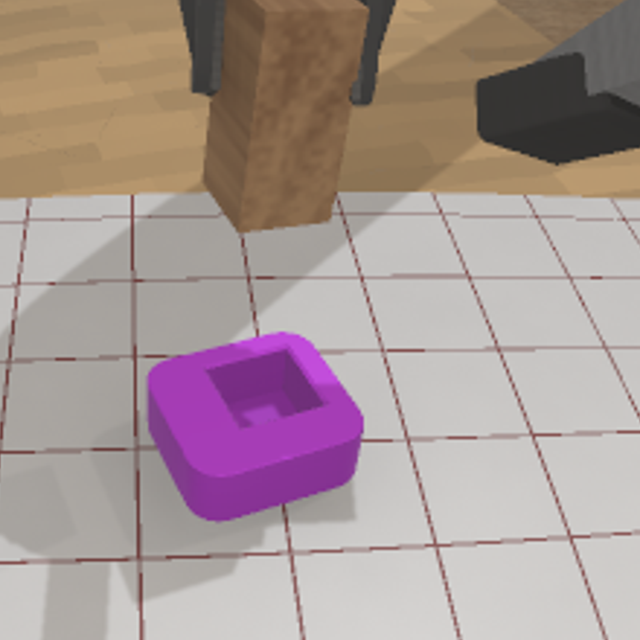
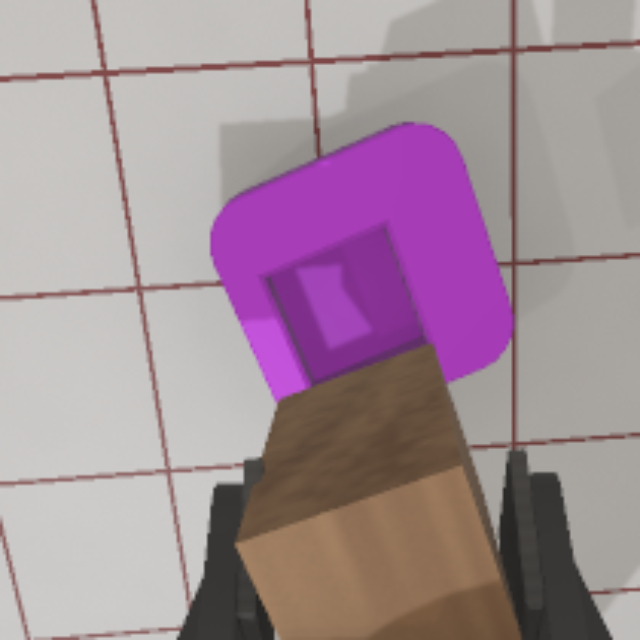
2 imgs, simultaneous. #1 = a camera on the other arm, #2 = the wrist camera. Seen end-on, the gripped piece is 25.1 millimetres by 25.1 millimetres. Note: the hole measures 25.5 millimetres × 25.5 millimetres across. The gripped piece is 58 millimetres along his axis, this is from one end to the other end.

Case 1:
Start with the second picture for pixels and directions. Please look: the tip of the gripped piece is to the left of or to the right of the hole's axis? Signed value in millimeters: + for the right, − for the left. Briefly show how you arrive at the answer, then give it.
Tip at (383, 445), hole at (350, 315)
Gap along the axis ≈ 53.7 mm
Pushed straight in, it lands at (363, 371)
Its miss has a component of 12.0 px to the right
Scale that way ≈ 4.95 px/mm
Offset = 12.0 / 4.95 = 2.4 mm
Answer: 2.4

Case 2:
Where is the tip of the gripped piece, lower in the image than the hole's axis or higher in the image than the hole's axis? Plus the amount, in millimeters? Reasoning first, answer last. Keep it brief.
Tip at (383, 445), hole at (350, 315)
Gap along the axis ≈ 53.7 mm
Pushed straight in, it lands at (363, 371)
Its miss has a component of 55.9 px toward the bottom of the picture
Scale that way ≈ 5.06 px/mm
Offset = 55.9 / 5.06 = 11.0 mm
Answer: 11.0 mm lower

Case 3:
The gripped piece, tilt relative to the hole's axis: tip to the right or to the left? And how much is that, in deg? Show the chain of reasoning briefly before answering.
Tip at (383, 445)
50 mm back along its center line: (387, 578)
If it were straight, that would be at (417, 569)
The difference has a component of 29.6 px to the left
At about 8.65 px/mm, that's 29.6 / 8.65 = 3.4 mm
Its back end leans asin(3.4 / 50) = 4° that way, so its tip points to the right
Answer: 4° right

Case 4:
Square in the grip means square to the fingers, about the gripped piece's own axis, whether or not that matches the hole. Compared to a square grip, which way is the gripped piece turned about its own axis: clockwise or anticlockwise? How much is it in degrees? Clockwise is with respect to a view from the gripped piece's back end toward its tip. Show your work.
Across its tip, its midline runs from (309, 472) to (458, 419)
Square in the fingers, that would run from (303, 448) to (462, 443)
So it's rolled about 18° anticlockwise
Answer: 18° anticlockwise

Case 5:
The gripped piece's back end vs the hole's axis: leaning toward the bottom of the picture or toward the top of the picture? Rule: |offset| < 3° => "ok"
ok

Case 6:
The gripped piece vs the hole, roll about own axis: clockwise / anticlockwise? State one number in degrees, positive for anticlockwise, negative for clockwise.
-2
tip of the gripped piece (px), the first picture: (265, 201)
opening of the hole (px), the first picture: (264, 384)
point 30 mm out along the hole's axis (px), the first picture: (271, 300)
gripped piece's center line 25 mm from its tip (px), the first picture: (277, 114)
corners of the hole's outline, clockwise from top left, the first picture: (205, 366), (286, 346), (325, 403), (241, 426)
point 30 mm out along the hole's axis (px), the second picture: (358, 345)
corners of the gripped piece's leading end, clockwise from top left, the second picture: (279, 398), (432, 342), (482, 490), (338, 540)
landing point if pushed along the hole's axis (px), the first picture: (254, 358)

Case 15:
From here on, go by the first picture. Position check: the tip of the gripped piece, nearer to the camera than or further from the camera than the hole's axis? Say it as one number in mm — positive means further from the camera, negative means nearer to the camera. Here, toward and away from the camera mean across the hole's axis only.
10.7
